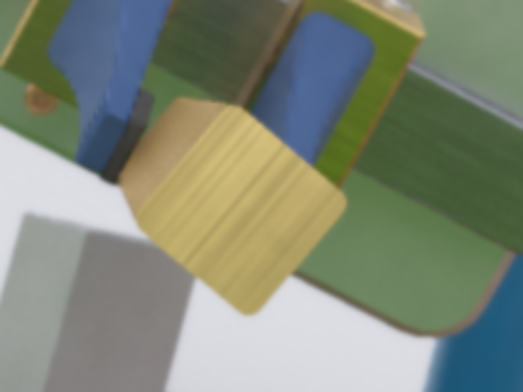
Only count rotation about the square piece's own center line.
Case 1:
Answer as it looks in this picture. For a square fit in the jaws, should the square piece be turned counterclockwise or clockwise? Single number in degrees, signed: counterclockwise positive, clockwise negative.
12.4
